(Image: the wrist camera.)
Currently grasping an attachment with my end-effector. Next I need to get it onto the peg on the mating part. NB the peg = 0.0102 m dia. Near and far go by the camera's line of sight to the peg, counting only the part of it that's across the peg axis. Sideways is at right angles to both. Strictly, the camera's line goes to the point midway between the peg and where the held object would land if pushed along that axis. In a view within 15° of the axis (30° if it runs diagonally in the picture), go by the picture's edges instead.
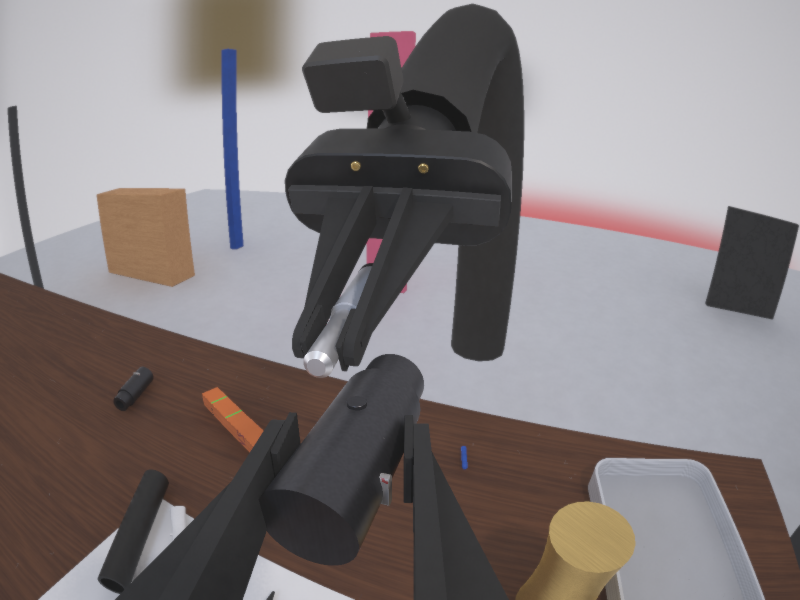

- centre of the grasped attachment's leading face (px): (394, 380)
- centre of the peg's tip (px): (316, 367)
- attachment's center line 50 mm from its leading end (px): (330, 490)
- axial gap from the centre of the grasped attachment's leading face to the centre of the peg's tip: 1.4 mm
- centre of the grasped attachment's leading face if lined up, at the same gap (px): (314, 369)
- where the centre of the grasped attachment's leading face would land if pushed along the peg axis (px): (395, 378)

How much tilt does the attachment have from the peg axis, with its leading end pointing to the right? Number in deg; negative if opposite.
+8
